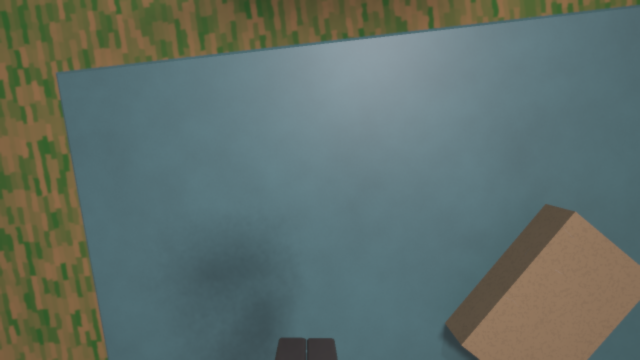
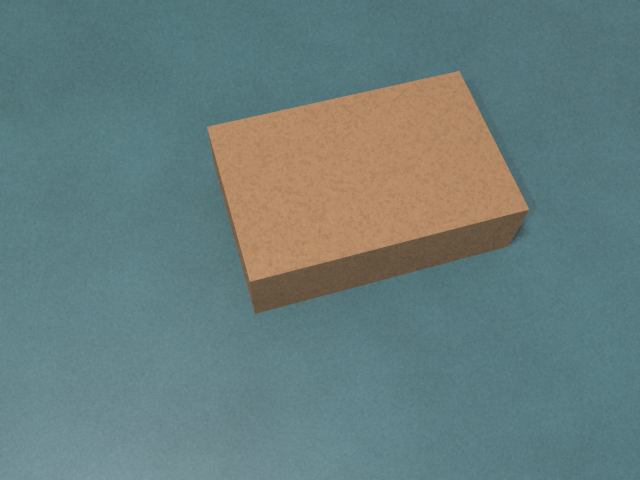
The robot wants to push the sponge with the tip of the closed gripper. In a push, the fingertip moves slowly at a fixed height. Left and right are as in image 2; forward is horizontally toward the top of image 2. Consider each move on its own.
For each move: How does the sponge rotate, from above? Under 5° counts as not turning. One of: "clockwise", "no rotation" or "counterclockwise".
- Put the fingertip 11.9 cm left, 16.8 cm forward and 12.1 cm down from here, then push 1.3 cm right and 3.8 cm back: no rotation
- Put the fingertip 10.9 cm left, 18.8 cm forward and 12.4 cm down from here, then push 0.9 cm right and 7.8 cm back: no rotation
